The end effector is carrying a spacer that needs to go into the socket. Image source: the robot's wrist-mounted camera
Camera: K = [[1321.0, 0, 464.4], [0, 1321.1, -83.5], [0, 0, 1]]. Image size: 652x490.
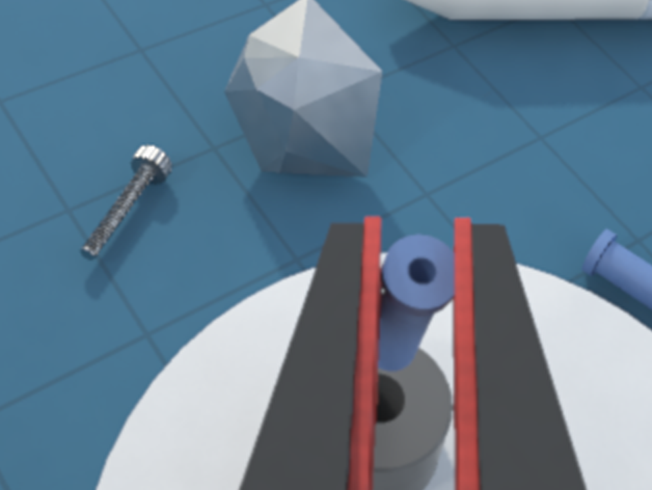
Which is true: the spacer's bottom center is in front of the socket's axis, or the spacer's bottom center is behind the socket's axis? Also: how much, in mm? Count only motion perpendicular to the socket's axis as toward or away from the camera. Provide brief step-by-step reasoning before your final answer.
Bottom at (390, 345), socket at (378, 398)
Gap along the axis ≈ 10.4 mm
Pushed straight in, it lands at (378, 391)
Its miss has a component of 6.7 px away from the viewer
Scale that way ≈ 7.1 px/mm
Offset = 6.7 / 7.1 = 0.9 mm
Answer: 0.9 mm behind
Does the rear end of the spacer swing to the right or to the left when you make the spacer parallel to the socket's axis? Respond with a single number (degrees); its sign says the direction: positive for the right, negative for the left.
-4
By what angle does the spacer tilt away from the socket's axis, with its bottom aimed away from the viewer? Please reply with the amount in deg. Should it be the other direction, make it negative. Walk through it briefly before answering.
If it were straight, the spacer would be seen about 34° from end-on
It's seen about 24° from end-on
Its rear end leans 34 - 24 = 10° toward the viewer, so its bottom points away from the viewer
Answer: 10
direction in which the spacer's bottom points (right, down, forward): [-0.21, 0.64, 0.74]
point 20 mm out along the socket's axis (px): (402, 306)
